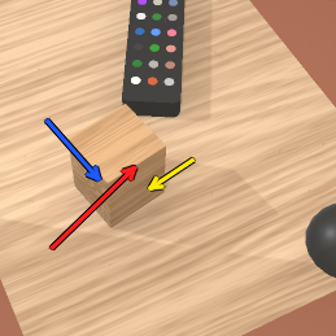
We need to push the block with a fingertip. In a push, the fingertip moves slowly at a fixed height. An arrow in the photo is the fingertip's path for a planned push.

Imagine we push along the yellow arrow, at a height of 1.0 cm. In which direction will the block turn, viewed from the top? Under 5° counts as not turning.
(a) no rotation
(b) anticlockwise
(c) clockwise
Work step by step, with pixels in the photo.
The push goes from [192, 160] to [150, 188].
In the photo, it goes mostly left.
The center of mass is at [118, 166]. Projected to the push's height, it's at [118, 180].
The push's line passes below the center of mass.
Pushing left, below the center of mass, turns it clockwise.
Answer: c
